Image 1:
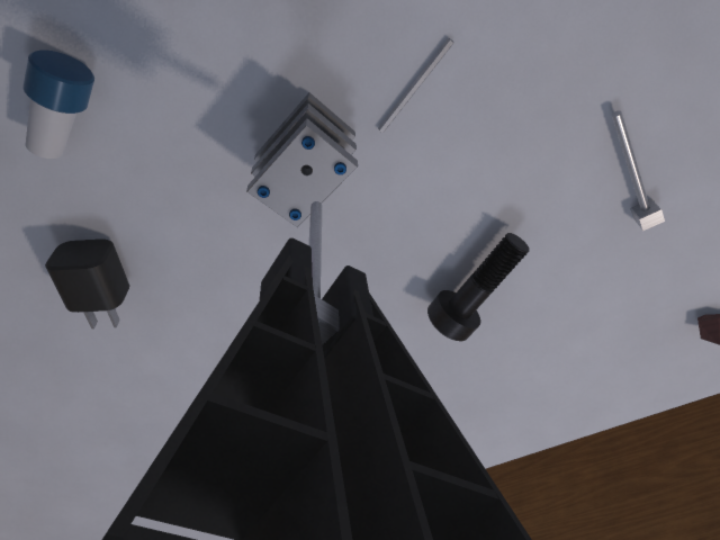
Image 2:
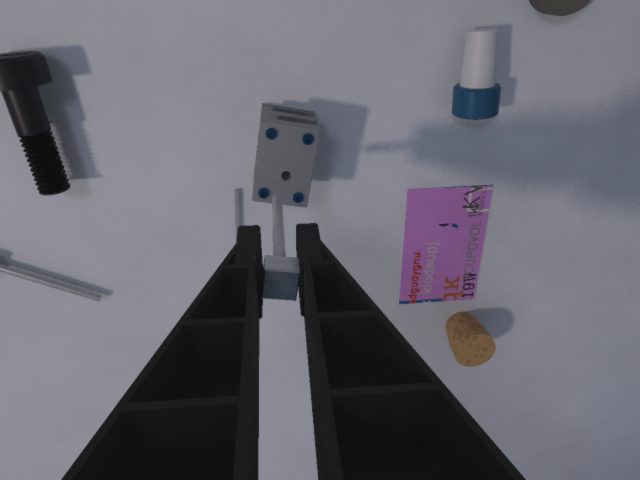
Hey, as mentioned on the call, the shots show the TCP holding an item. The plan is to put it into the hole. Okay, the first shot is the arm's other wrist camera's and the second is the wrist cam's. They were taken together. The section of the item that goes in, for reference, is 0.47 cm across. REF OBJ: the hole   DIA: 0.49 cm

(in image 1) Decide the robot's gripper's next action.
Shift the item 5 mm left and 1 mm toward the camera. Then guide it straight in.
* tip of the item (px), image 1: (316, 206)
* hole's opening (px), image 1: (306, 170)
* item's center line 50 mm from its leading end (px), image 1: (313, 286)
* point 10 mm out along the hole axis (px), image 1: (305, 181)
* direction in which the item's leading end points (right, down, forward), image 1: [-0.05, -0.62, 0.78]
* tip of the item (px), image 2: (277, 199)
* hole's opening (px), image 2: (286, 176)
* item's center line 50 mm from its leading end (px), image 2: (279, 252)
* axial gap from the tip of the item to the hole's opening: 27 mm
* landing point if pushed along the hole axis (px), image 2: (276, 178)
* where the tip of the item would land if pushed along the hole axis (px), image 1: (317, 174)
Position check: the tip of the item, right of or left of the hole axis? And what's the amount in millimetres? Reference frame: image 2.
left, 5 mm
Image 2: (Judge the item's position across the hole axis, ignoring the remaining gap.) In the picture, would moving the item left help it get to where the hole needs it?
No
